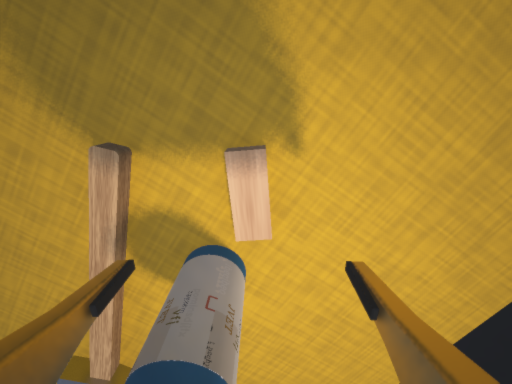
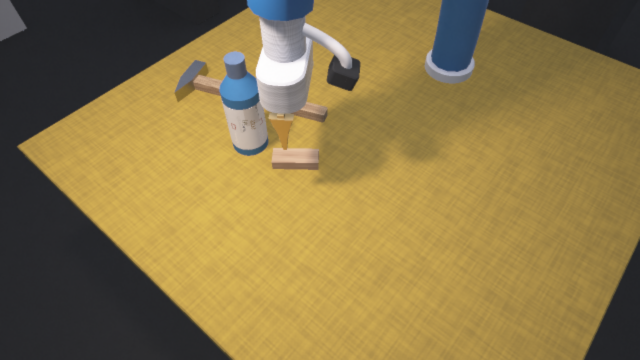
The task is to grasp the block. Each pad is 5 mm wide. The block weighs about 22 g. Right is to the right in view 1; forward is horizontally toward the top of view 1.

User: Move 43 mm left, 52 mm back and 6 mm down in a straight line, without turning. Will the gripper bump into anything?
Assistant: Yes.
